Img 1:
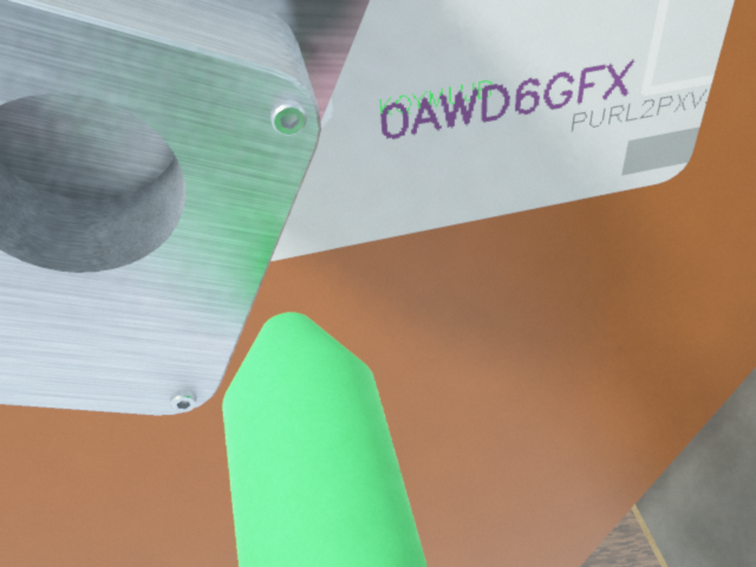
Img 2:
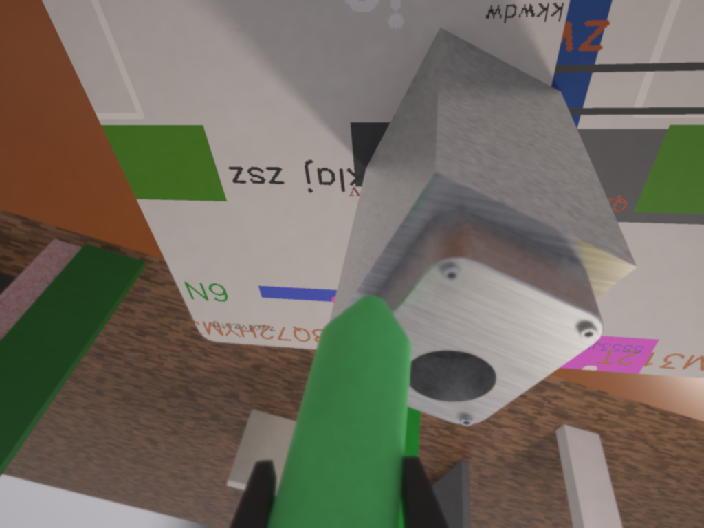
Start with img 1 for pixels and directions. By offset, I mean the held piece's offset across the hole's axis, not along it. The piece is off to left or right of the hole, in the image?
Right

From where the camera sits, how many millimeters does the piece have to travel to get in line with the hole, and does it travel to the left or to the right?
28.7 mm, to the left

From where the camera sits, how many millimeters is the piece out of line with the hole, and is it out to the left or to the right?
28.7 mm, to the right

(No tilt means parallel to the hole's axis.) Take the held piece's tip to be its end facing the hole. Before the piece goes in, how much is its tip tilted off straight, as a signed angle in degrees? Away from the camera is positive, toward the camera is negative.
-2.4°

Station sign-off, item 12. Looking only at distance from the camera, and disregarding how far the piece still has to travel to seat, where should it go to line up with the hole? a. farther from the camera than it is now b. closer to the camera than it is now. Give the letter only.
b

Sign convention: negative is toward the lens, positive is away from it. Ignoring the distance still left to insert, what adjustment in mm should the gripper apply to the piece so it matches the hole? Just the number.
-27.6
